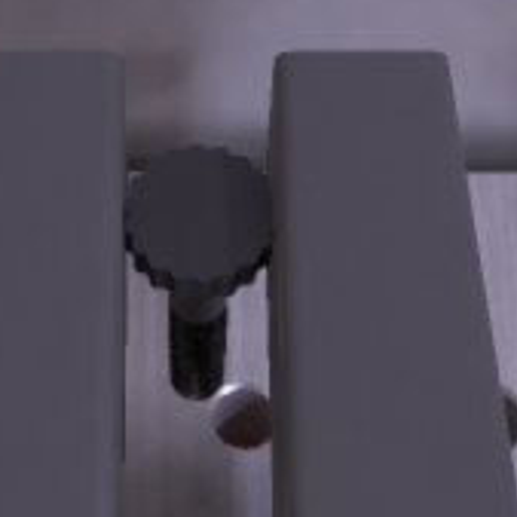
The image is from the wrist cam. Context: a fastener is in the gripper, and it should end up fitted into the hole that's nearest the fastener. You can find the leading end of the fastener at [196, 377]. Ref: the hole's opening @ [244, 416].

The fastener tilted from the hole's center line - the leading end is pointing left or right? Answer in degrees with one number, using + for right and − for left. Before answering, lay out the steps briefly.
Leading end at [196, 377]
10 mm back along its center line: [198, 293]
If it were straight, that would be at [198, 293]
The difference has a component of 0.0 px right
At about 20.27 px/mm, that's 0.0 / 20.27 = 0.0 mm
Its rear end leans asin(0.0 / 10) = 0° that way
So: 0

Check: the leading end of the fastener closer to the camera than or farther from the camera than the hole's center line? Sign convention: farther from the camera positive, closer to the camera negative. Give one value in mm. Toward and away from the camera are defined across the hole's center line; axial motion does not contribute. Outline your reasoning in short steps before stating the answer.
Leading end at [196, 377], hole at [244, 416]
Gap along the axis ≈ 6.3 mm
Pushed straight in, it lands at [195, 422]
Its miss has a component of 8.8 px closer to the camera
Scale that way ≈ 16.51 px/mm
Offset = 8.8 / 16.51 = 0.5 mm
So: -0.5

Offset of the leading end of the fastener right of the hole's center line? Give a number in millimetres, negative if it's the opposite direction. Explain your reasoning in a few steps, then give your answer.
Leading end at [196, 377], hole at [244, 416]
Gap along the axis ≈ 6.3 mm
Pushed straight in, it lands at [195, 422]
Its miss has a component of 48.6 px left
Scale that way ≈ 17.78 px/mm
Offset = 48.6 / 17.78 = 2.7 mm
So: -2.7
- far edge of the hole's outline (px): [245, 386]
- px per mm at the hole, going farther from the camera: 16.5
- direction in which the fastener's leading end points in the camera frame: [0.00, 0.51, 0.86]
